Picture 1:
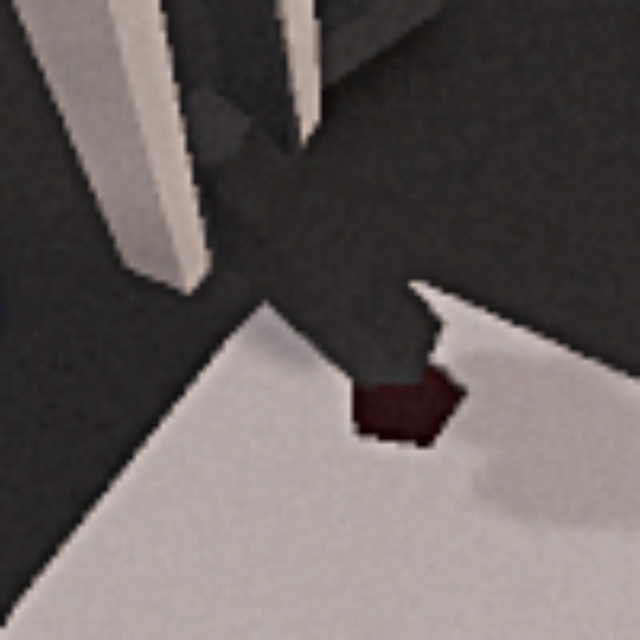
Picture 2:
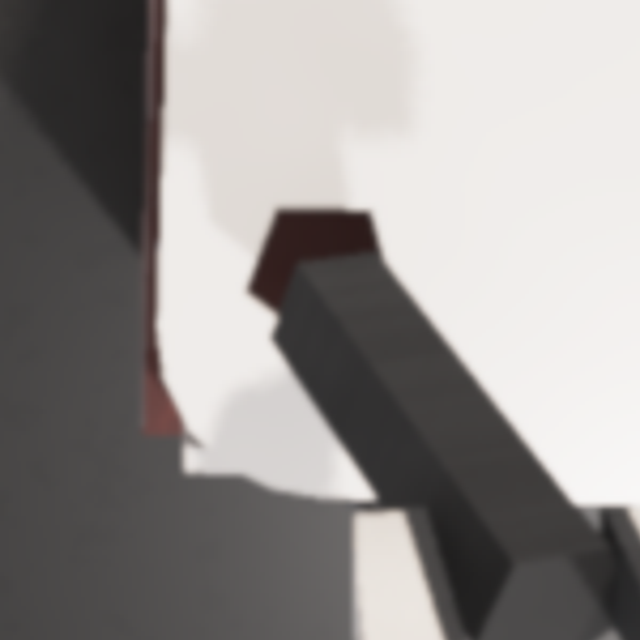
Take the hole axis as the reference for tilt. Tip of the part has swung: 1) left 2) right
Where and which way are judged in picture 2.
1
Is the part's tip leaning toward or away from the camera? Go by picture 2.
It's leaning toward the camera.
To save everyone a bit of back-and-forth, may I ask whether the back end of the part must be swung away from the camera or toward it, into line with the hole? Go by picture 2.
Toward
